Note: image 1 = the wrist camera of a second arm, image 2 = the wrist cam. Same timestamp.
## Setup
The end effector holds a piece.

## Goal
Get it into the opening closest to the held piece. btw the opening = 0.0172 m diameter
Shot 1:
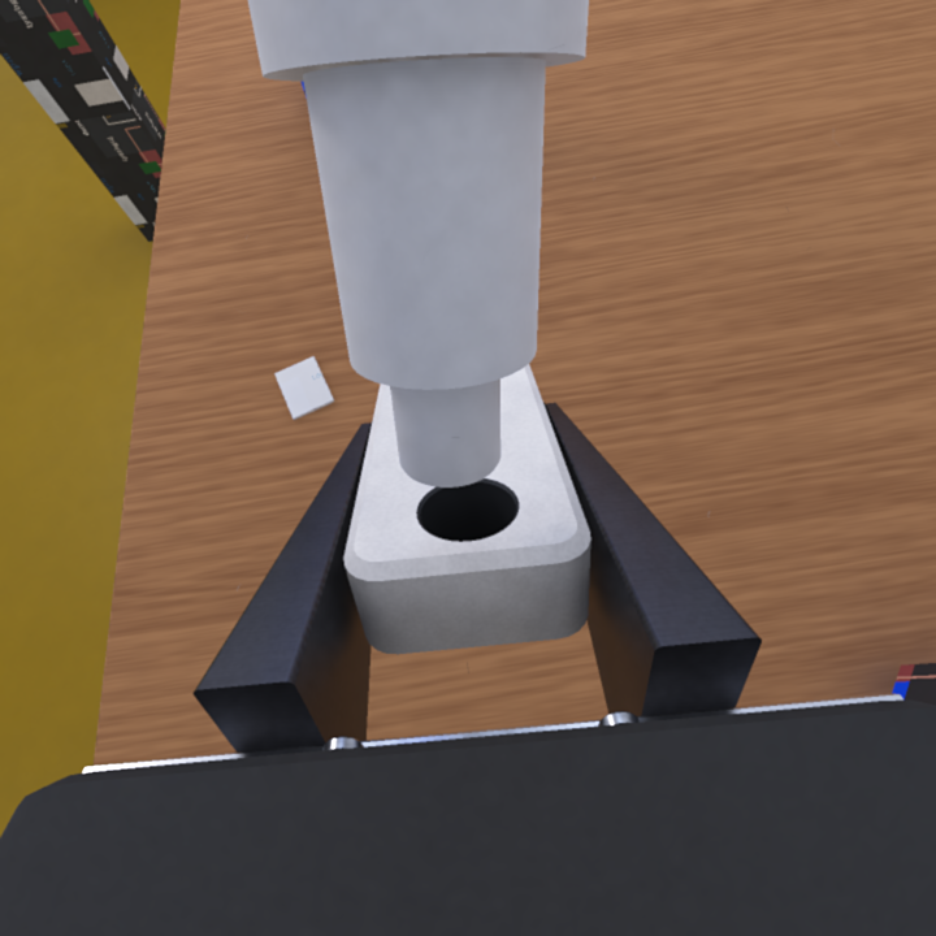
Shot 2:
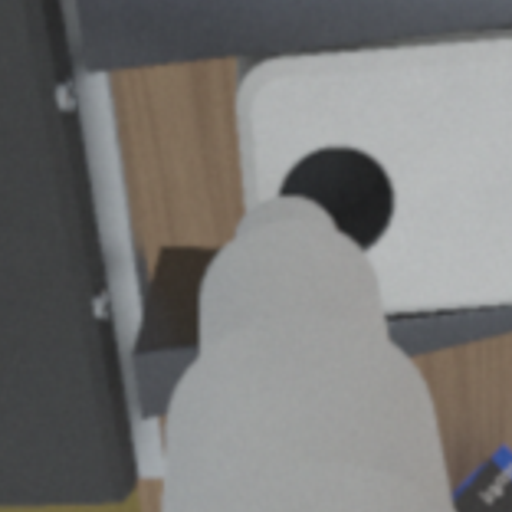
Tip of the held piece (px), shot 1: (450, 459)
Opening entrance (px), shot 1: (467, 507)
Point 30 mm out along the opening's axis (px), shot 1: (447, 347)
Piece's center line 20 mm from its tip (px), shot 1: (441, 329)
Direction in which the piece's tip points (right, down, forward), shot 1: [0.05, 0.84, 0.54]
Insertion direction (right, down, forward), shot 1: [0.11, 0.84, 0.54]
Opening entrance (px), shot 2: (336, 204)
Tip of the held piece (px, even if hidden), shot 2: (285, 243)
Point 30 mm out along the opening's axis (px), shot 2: (349, 293)
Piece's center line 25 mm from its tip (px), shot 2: (292, 335)
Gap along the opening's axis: 15.6 mm
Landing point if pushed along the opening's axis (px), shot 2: (282, 199)
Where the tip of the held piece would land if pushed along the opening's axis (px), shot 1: (461, 538)
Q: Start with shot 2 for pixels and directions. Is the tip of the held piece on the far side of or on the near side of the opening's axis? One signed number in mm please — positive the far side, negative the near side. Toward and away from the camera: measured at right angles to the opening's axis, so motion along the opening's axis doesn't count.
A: -1.9
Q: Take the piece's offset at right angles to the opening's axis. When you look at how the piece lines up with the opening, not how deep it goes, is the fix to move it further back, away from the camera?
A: Yes
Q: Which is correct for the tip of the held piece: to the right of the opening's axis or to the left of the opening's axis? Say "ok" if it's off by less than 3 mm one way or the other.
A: Left
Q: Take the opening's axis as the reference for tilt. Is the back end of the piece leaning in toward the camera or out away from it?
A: away
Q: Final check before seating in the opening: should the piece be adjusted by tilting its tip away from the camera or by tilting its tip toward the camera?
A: It should be adjusted by tilting its tip 3° away from the camera.
